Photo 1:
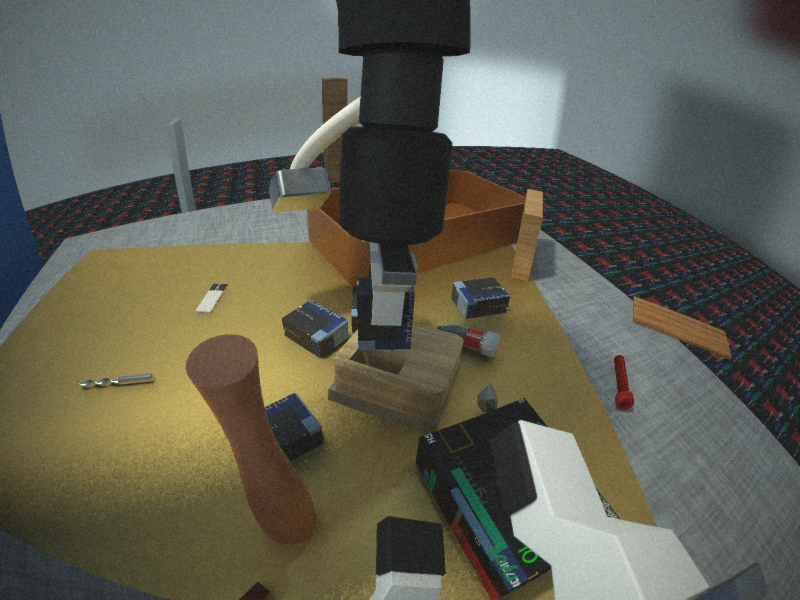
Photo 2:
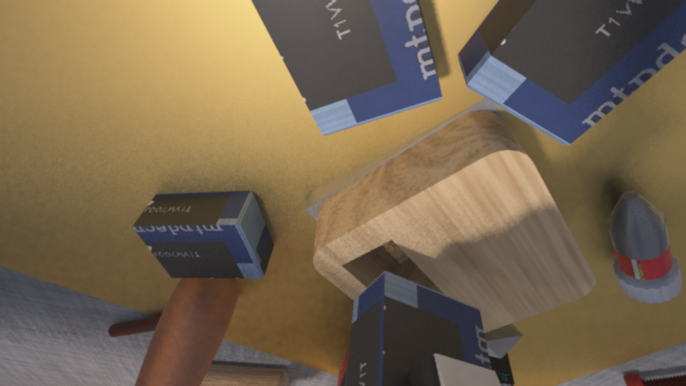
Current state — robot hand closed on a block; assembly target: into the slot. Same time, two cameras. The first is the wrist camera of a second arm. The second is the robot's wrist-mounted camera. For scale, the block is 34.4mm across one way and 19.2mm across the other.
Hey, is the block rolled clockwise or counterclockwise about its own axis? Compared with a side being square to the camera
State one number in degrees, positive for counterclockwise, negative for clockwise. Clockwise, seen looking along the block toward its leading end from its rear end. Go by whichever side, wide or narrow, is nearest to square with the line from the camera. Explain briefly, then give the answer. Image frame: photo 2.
Across its leading end, its midline runs from (371, 284) to (456, 318)
Square to the camera, that would run from (365, 301) to (468, 302)
So it's rolled about 36° clockwise
Final answer: -36

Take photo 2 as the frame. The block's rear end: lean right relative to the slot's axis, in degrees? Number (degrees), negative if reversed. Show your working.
Leading end at (415, 301)
10 mm back along its center line: (417, 331)
If it were straight, that would be at (420, 330)
The difference has a component of 3.8 px left
At about 3.39 px/mm, that's 3.8 / 3.39 = 1.1 mm
Its rear end leans asin(1.1 / 10) = 6° that way, so its leading end points right
Final answer: -6

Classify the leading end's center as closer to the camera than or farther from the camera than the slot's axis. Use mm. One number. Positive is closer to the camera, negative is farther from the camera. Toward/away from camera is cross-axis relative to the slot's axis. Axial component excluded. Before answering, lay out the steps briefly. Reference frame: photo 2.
Photo 2: leading end at (415, 301), slot at (395, 280)
Photo 1: leading end at (383, 341), slot at (378, 358)
Let g be the gap along the axis, d the offset away from photo 2's camera, and s the offset to the right in photo 2
s ≈ 5.6 mm
In photo 2 it looks 7.2 mm out along the axis: 0.78 g + 0.62 d - 0.02 s = 7.2
In photo 1 it looks 12.2 mm out along the axis: 0.79 g - 0.44 d + 0.42 s = 12.2
Solving: g = 11.2 mm, d = -2.3 mm
Final answer: 2.3

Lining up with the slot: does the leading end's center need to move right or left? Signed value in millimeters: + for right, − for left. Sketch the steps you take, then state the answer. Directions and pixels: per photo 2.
Leading end at (415, 301), slot at (395, 280)
Gap along the axis ≈ 11.1 mm
Pushed straight in, it lands at (410, 274)
Its miss has a component of 16.1 px right
Scale that way ≈ 2.9 px/mm
Offset = 16.1 / 2.9 = 5.6 mm
Final answer: -5.6

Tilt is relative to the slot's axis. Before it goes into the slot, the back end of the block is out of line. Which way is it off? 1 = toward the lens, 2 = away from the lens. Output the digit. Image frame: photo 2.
2

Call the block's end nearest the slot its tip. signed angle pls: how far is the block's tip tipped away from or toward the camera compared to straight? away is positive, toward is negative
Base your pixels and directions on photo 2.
-3°

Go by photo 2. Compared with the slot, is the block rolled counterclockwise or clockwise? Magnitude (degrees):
25° counterclockwise

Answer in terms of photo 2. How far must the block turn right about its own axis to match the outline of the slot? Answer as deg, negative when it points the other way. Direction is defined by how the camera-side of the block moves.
25

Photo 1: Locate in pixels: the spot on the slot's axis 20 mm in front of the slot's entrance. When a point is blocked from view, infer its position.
(380, 334)

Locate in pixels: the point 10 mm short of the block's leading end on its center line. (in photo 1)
(384, 330)

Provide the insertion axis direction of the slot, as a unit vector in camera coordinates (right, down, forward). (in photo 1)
[-0.08, 0.88, 0.47]

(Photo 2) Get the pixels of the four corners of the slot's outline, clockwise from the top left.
(341, 265), (391, 239), (445, 294), (398, 314)

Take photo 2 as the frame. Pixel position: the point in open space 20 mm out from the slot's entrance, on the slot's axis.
(402, 333)

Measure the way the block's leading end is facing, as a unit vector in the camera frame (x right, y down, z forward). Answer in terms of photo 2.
[0.11, -0.66, 0.74]

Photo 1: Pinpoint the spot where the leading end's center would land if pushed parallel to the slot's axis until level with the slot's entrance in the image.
(382, 354)

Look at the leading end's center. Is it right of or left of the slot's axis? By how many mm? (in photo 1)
2.4 mm right

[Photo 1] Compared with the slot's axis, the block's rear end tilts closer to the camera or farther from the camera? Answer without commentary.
Closer

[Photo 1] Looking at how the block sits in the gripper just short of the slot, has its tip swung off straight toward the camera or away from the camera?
Its tip has swung 6° away from the camera.
